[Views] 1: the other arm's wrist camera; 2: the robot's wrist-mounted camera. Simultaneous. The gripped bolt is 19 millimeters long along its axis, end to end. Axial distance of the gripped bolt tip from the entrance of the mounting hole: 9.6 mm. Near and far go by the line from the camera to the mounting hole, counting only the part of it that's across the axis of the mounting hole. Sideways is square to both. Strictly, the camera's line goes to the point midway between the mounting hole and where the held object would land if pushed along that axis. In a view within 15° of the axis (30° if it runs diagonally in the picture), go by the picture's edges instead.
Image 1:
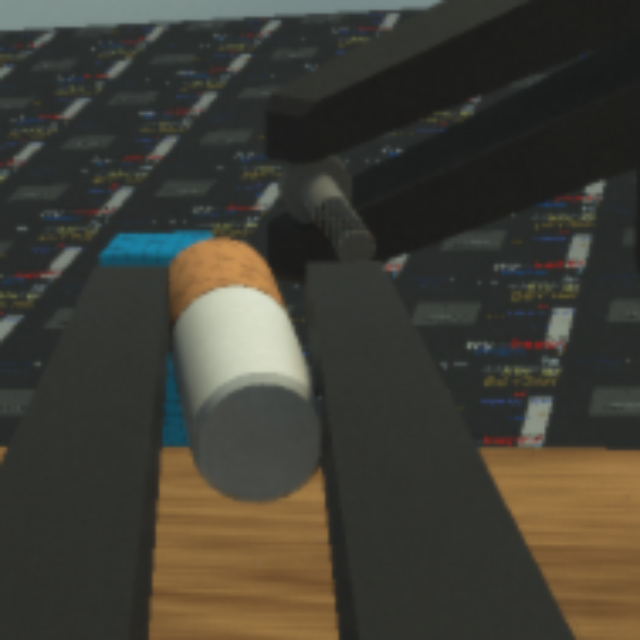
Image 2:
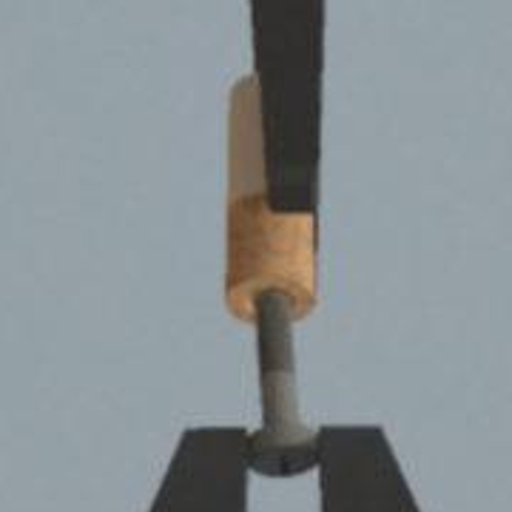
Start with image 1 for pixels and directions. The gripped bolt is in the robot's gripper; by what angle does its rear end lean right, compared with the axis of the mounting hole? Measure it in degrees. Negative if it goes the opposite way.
-3
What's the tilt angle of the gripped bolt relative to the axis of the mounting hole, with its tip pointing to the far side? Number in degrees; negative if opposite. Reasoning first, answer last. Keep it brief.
Tip at [356, 249]
10 mm back along its center line: [332, 212]
If it were straight, that would be at [340, 218]
The difference has a component of 8.4 px to the near side
At about 9.27 px/mm, that's 8.4 / 9.27 = 0.9 mm
Its rear end leans asin(0.9 / 10) = 5° that way, so its tip points to the far side
So: 5
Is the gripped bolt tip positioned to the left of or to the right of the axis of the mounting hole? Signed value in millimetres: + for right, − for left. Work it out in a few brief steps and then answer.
Tip at [356, 249], mounting hole at [217, 293]
Gap along the axis ≈ 9.6 mm
Pushed straight in, it lands at [374, 282]
Its miss has a component of 149.6 px right
Scale that way ≈ 10.87 px/mm
Offset = 149.6 / 10.87 = 13.8 mm
So: 13.8
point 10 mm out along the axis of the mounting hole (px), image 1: [206, 258]
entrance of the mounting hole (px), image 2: [269, 302]
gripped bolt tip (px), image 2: [271, 300]
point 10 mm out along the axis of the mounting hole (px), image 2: [270, 375]
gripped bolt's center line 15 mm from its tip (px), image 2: [281, 427]
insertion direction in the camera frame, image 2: [-0.02, -0.77, 0.64]
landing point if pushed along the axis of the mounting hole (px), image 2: [270, 228]
